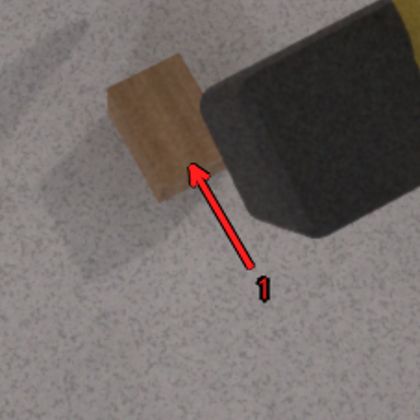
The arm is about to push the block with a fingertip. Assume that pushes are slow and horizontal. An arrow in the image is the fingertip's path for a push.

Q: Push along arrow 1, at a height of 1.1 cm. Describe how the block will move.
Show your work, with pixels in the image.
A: The push goes from (250, 266) to (192, 167).
In the image, it goes mostly up.
The center of mass is at (168, 129).
The push's line passes through the center of mass.
Pushing up, through the center of mass, slides it with almost no turn.
Answer: It slides along with almost no turn.
